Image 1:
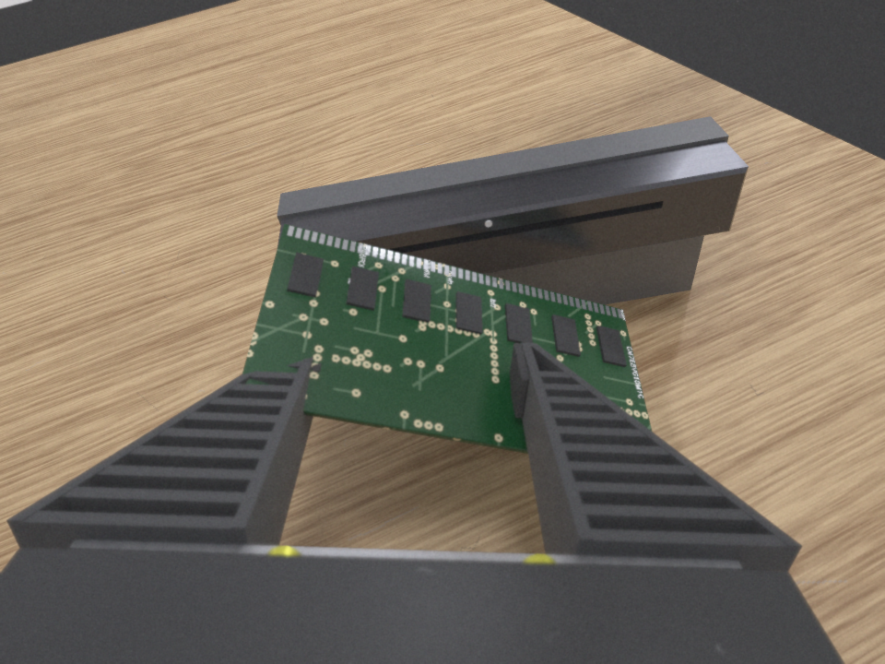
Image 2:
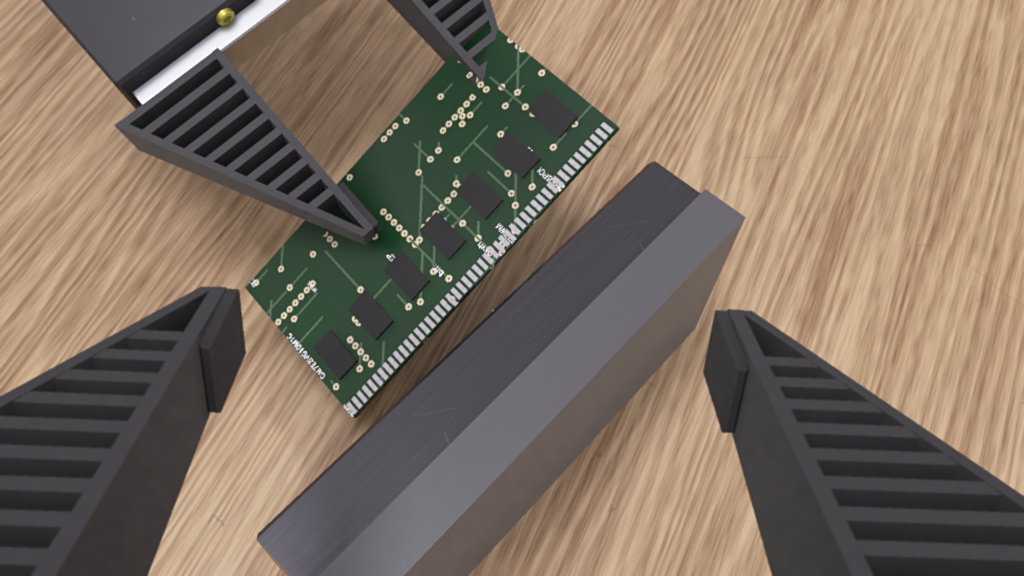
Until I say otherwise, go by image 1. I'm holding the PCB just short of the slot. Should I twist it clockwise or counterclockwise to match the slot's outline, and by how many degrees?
Counterclockwise, 26.3 degrees.
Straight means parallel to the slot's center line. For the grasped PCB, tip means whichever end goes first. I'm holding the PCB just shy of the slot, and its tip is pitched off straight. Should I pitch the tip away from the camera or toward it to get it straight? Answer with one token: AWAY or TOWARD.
AWAY
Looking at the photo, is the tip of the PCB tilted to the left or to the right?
To the right.
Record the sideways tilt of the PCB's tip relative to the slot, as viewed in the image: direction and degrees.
Right, 7.8°
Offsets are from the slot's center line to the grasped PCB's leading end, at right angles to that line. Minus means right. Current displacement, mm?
9.0 mm
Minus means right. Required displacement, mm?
-9.0 mm
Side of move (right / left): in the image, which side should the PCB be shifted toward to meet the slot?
Right
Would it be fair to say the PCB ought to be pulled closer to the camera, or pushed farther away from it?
pulled
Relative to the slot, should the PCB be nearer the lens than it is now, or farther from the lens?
Nearer
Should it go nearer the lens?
Yes
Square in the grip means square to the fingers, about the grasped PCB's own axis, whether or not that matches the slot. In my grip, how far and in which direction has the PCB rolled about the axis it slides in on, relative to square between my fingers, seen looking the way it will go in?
15.7° clockwise
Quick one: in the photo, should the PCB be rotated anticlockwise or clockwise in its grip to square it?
It should be rotated anticlockwise in its grip.
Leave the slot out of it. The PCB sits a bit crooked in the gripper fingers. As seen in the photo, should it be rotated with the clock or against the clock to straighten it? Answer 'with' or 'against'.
against
